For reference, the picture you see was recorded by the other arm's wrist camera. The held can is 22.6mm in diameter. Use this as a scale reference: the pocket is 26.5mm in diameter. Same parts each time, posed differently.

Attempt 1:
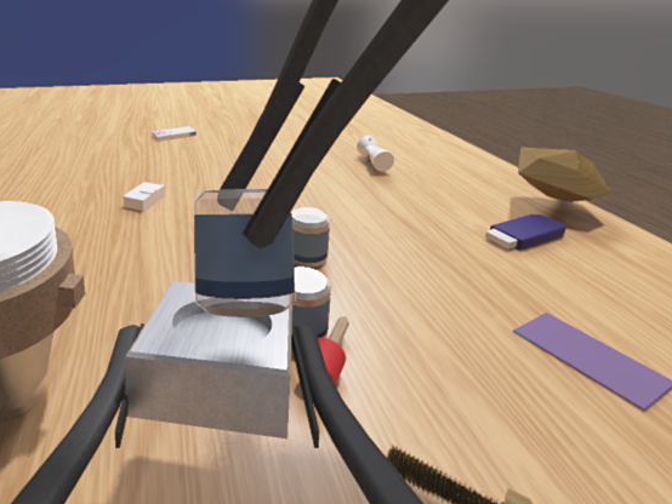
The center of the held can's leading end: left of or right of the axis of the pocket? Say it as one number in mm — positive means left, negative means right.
-6
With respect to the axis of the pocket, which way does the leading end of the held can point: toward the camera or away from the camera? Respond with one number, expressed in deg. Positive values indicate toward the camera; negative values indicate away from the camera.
16
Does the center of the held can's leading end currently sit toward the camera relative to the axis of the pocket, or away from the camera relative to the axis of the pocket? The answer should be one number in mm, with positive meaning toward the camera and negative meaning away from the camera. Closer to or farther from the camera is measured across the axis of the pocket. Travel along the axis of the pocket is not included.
17
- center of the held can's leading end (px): [245, 308]
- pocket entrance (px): [222, 320]

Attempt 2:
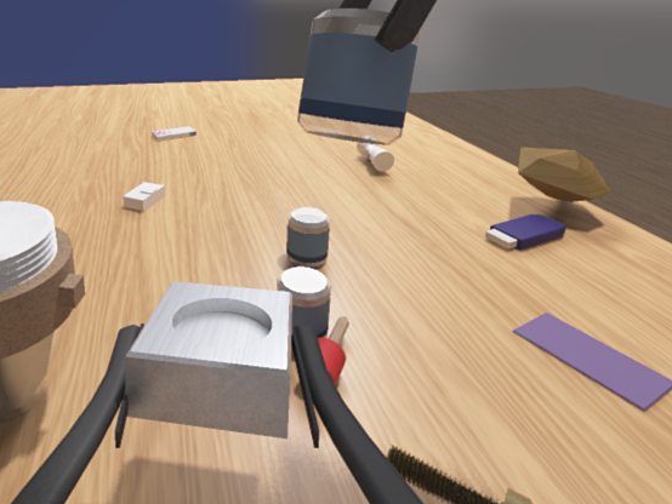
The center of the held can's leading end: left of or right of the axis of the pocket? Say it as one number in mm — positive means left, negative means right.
-28
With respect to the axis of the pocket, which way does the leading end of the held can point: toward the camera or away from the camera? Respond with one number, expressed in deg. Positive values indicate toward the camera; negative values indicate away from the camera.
2
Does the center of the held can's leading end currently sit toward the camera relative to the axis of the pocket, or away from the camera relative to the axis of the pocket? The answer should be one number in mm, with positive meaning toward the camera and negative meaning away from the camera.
11
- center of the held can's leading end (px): [346, 137]
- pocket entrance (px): [222, 320]

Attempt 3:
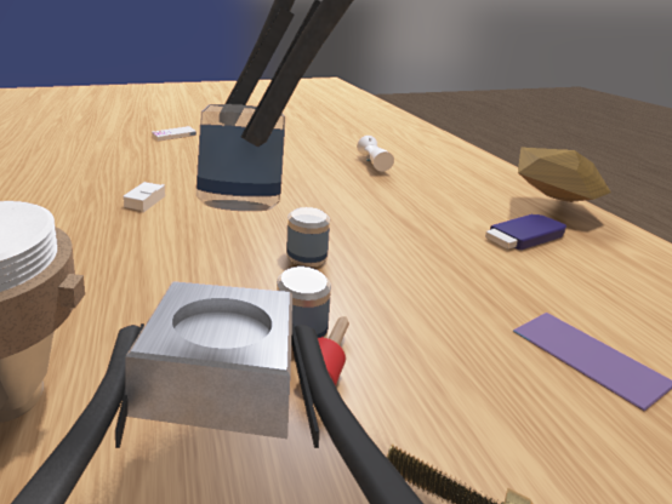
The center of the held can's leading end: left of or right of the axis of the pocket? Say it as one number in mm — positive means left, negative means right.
-3
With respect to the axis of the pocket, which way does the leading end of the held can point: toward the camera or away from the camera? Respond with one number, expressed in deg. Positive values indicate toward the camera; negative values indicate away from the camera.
6
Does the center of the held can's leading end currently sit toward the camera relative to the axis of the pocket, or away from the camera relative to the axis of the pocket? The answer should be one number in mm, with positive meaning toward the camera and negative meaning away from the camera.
-5
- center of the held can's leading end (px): [237, 205]
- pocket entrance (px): [222, 320]

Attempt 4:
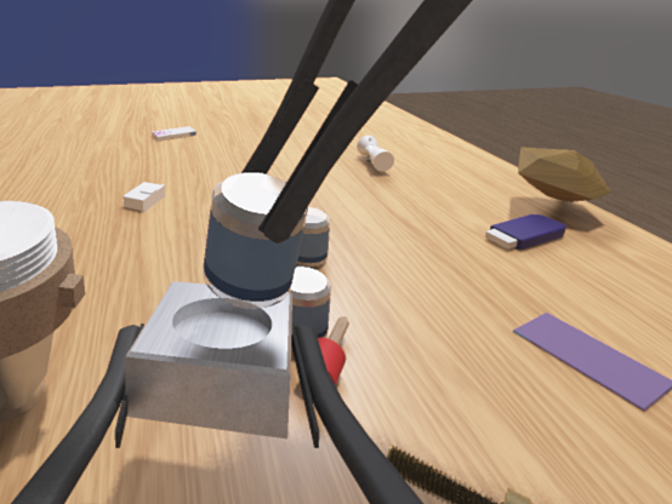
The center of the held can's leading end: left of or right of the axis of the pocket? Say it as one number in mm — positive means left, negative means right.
-6
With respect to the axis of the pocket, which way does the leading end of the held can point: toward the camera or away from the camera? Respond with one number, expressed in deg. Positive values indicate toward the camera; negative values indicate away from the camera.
-16
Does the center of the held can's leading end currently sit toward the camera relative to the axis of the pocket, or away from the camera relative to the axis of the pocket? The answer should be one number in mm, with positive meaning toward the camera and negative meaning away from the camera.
3
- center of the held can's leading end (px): [246, 282]
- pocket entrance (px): [222, 320]

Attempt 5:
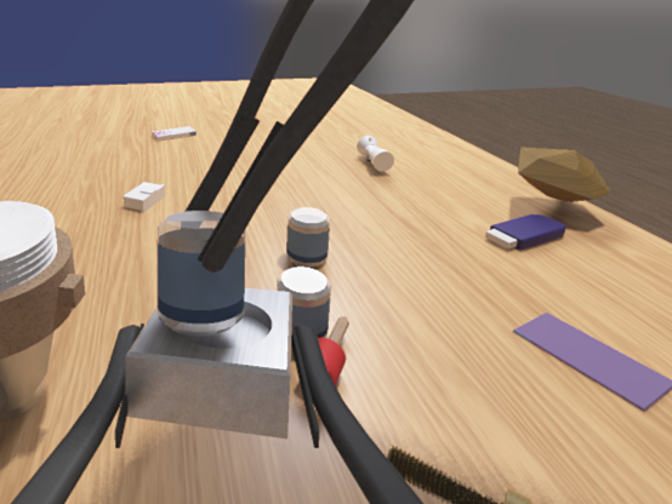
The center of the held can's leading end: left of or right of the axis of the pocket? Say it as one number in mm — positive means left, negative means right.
6
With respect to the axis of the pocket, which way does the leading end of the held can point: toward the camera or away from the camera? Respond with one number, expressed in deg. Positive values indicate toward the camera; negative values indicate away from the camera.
2
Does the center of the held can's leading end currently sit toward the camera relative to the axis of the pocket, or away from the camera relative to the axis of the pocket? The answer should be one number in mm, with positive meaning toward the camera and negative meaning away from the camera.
1
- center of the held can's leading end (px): [200, 318]
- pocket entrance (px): [222, 320]

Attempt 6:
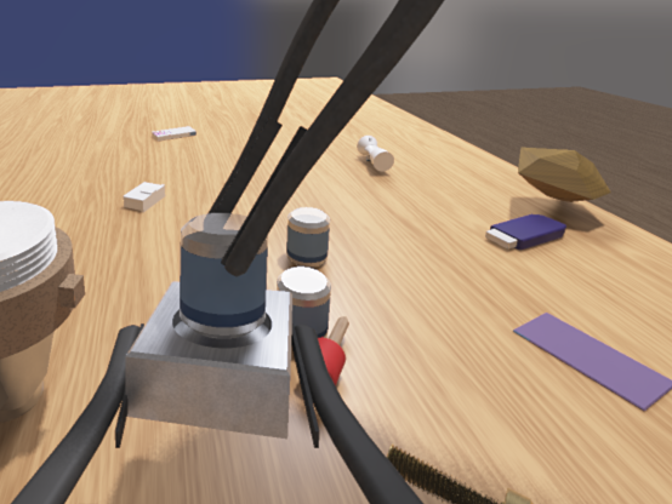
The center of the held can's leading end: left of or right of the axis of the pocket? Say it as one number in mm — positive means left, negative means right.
0
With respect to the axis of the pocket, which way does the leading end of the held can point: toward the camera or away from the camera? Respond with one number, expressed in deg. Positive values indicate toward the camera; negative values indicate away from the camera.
0
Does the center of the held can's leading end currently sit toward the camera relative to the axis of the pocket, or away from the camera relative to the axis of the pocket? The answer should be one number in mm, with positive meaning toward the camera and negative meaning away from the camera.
0
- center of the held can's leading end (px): [222, 320]
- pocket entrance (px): [222, 320]

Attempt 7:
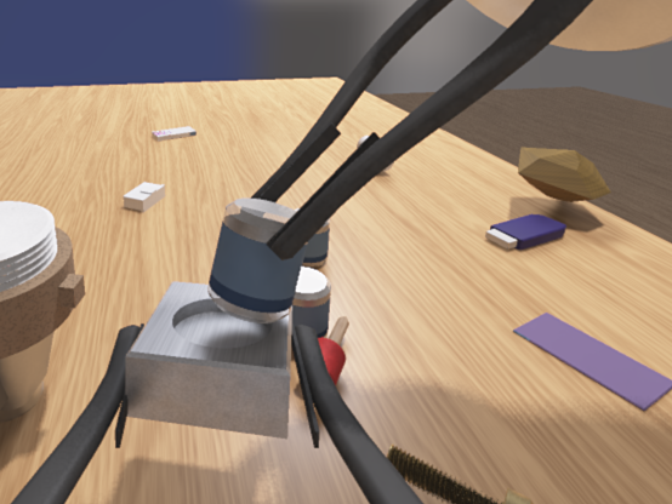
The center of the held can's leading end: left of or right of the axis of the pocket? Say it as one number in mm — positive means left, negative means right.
-6
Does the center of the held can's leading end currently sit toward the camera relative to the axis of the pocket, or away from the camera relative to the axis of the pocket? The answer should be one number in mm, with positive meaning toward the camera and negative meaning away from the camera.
-1
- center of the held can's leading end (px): [247, 304]
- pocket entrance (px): [222, 320]

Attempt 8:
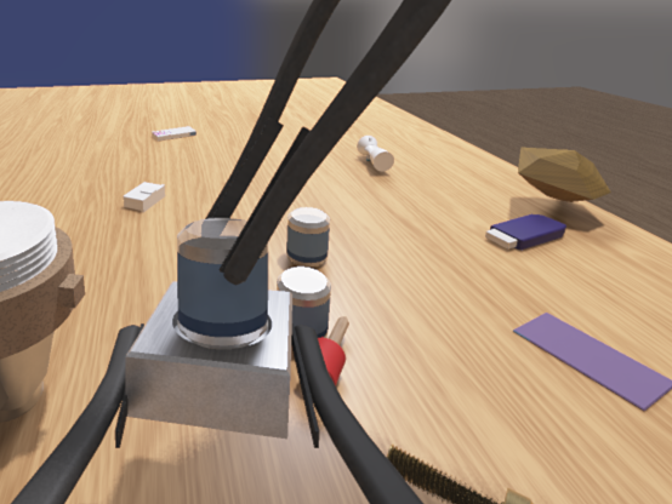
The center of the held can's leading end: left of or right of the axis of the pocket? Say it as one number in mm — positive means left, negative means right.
0
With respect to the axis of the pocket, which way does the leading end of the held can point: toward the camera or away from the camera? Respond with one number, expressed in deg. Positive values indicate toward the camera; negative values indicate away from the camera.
2
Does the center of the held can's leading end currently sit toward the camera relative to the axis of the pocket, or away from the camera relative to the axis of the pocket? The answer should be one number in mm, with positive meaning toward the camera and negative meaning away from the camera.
6
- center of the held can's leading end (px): [222, 330]
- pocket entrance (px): [222, 320]
